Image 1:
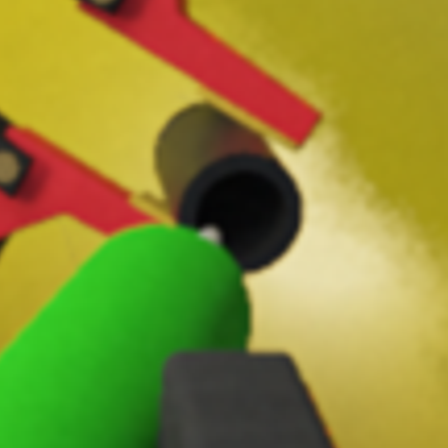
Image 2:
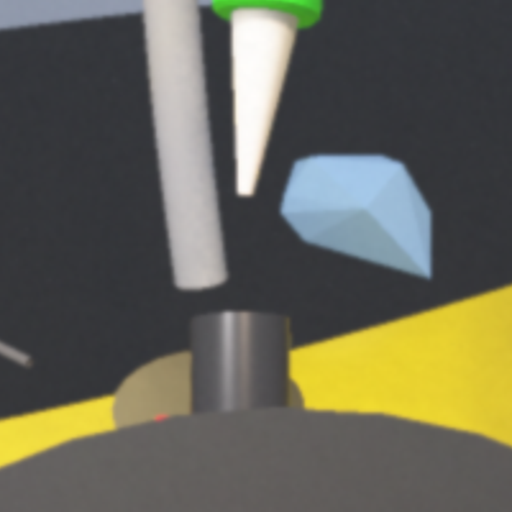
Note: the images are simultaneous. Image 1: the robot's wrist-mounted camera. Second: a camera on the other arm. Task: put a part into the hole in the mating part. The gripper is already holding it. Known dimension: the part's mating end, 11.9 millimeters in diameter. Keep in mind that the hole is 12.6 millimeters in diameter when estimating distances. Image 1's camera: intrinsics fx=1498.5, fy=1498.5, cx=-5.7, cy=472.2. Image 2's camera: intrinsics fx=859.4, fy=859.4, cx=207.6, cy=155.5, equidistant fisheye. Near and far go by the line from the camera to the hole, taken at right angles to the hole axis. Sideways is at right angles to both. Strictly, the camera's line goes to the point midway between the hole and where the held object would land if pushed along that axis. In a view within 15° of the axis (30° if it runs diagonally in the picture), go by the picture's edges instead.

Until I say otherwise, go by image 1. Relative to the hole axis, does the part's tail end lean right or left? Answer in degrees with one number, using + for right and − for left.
-14

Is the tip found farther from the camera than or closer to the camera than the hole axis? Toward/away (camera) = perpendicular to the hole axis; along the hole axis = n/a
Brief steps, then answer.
Image 1: tip at [210, 238], hole at [241, 216]
Image 2: tip at [245, 193], hole at [240, 319]
Let g be the gap along the axis, d the offset away from image 1's camera, and s the offset to the right in image 1
s ≈ -4.7 mm
In image 1 it looks 0.6 mm out along the axis: 0.31 g + 0.95 d + 0.04 s = 0.6
In image 2 it looks 21.8 mm out along the axis: 0.99 g - 0.12 d - 0.07 s = 21.8
Solving: g = 21.0 mm, d = -6.0 mm
=> closer

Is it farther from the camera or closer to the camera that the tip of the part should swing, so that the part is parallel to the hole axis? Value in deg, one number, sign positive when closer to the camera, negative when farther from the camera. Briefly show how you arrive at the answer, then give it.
Tip at [210, 238]
50 mm back along its center line: [125, 370]
If it were straight, that would be at [281, 391]
The difference has a component of 80.5 px closer to the camera
At about 9.91 px/mm, that's 80.5 / 9.91 = 8.1 mm
Its tail end leans asin(8.1 / 50) = 9° that way, so its tip points farther from the camera
=> +9
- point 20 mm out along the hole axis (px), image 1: [265, 259]
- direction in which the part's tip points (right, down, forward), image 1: [0.29, -0.38, 0.88]
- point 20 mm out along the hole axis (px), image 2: [239, 210]
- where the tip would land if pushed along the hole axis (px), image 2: [246, 313]
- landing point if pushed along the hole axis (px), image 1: [190, 195]
